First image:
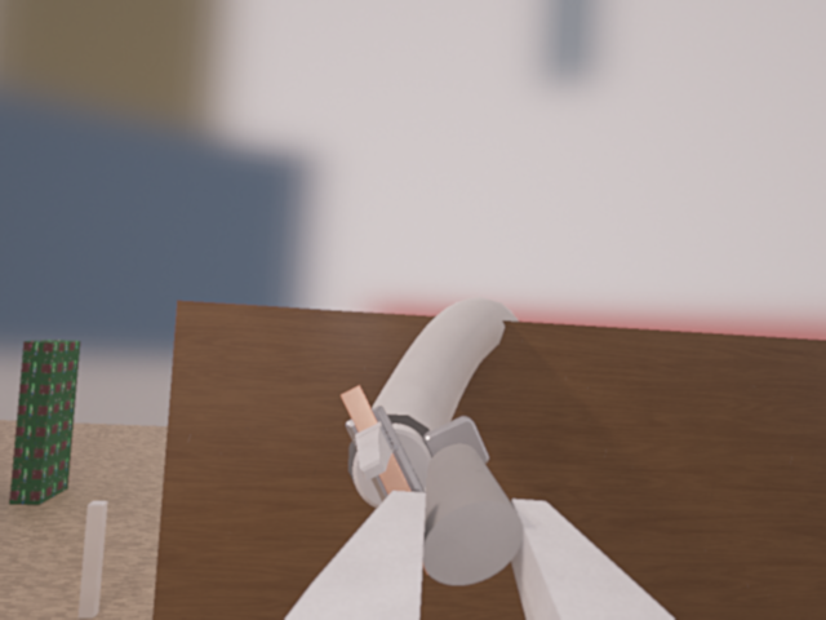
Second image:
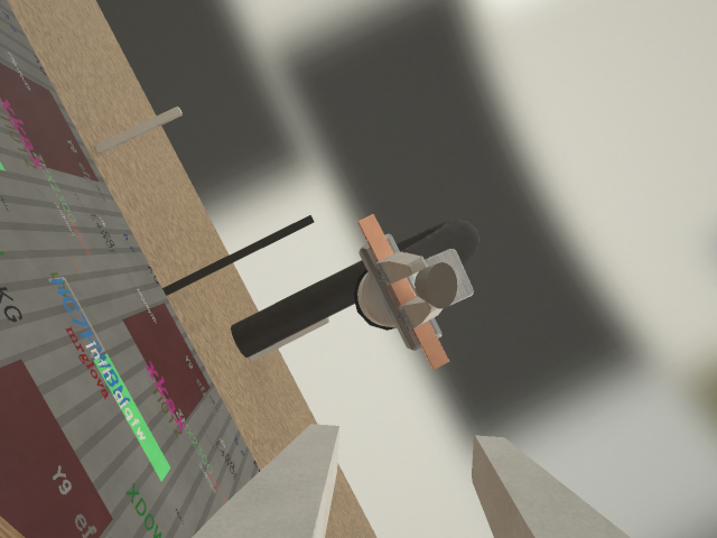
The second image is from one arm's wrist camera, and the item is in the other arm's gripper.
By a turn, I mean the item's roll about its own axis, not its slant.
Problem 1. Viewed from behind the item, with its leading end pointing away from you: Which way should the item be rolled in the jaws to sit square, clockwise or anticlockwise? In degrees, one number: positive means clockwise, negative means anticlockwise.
30
